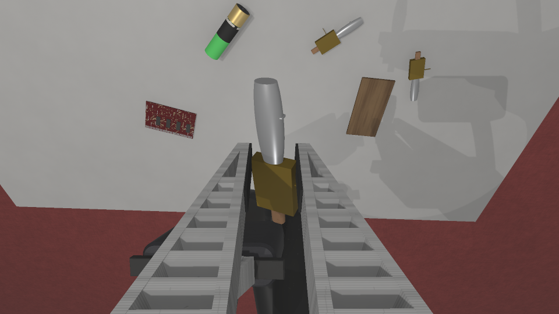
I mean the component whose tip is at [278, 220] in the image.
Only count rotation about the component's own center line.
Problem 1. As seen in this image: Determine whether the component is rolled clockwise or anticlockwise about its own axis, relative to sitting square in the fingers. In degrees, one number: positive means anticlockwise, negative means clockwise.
-25

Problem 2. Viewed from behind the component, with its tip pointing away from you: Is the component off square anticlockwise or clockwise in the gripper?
Clockwise

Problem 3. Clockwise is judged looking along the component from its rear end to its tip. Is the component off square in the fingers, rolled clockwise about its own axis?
Yes
